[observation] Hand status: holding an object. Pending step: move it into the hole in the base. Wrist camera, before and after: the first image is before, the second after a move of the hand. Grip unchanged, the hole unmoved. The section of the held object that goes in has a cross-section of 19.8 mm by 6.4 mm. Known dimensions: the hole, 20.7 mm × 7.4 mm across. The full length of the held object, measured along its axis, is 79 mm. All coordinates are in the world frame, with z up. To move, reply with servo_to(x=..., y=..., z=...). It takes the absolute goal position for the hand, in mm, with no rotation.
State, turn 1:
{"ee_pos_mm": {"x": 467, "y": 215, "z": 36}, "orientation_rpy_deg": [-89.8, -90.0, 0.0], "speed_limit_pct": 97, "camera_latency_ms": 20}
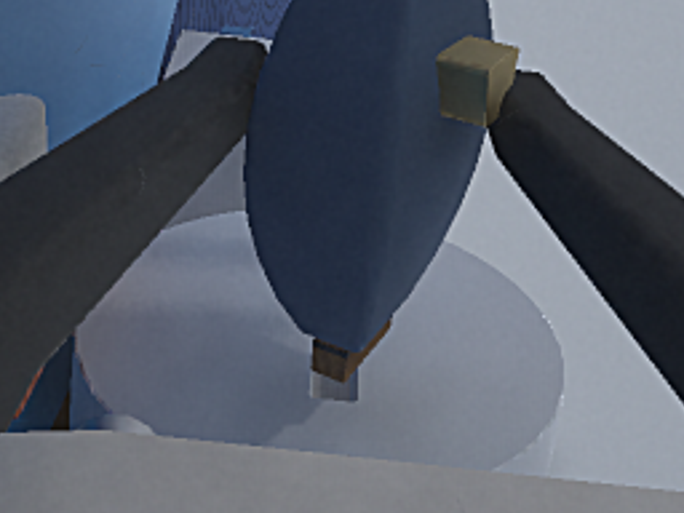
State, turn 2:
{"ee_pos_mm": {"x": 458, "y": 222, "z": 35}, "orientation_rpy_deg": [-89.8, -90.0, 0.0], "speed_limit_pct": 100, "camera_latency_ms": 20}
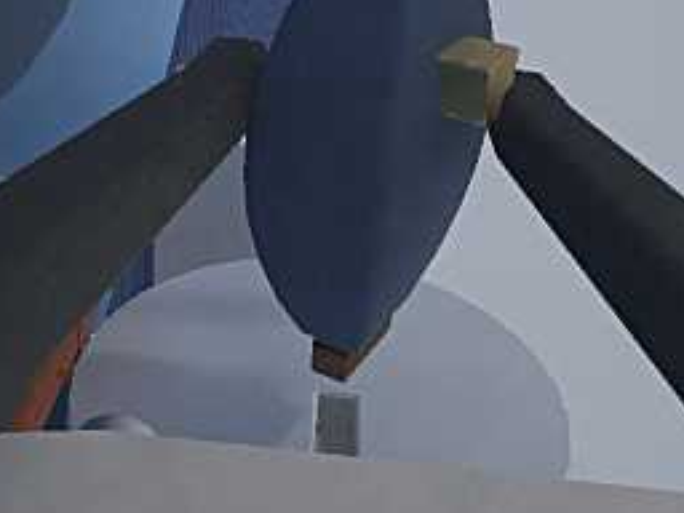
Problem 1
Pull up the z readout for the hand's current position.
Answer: 35
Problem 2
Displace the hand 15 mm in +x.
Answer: servo_to(x=473, y=222, z=35)
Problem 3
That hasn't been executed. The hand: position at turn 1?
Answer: {"x": 467, "y": 215, "z": 36}
